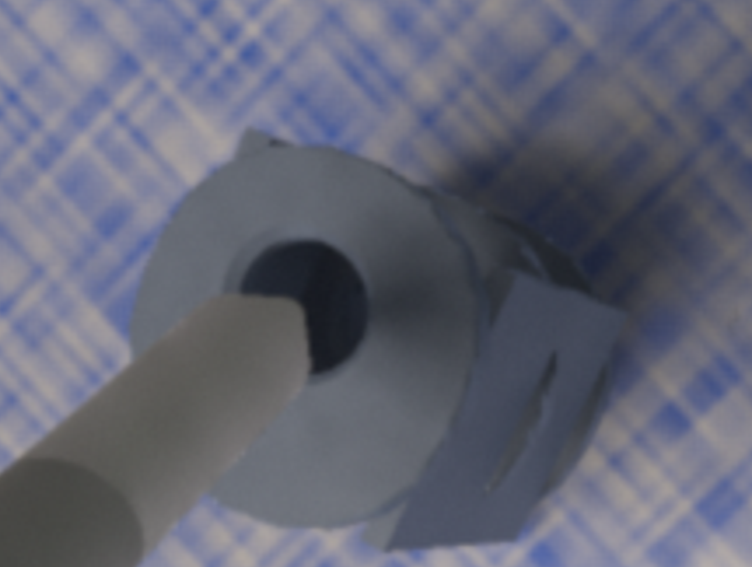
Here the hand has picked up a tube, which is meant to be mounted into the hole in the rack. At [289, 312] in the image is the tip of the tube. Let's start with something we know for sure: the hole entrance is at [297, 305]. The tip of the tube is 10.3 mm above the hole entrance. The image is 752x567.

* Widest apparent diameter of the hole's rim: 140 px
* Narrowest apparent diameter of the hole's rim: 129 px
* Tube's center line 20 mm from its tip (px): [203, 393]
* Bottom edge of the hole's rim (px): [287, 373]
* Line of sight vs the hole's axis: 29°
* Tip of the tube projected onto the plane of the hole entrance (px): [340, 322]

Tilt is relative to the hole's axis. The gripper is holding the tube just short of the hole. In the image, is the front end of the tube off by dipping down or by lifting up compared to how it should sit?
up

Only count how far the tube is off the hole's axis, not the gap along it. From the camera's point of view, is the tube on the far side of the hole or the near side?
The near side

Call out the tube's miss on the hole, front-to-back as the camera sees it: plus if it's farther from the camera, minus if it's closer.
-4.9 mm

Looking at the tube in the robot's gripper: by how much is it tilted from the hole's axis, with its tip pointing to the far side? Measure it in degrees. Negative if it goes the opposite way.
10

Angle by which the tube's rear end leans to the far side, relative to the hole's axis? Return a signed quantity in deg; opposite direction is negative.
-10

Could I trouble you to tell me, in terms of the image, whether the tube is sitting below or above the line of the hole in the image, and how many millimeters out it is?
Below, 0.9 mm
